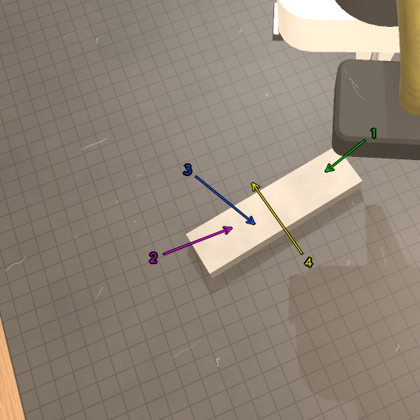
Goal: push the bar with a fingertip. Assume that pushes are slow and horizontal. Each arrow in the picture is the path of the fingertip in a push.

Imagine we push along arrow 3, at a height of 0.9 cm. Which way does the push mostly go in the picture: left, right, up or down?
right

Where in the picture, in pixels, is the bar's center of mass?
[275, 210]

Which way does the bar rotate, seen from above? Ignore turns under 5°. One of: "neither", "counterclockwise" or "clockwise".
counterclockwise
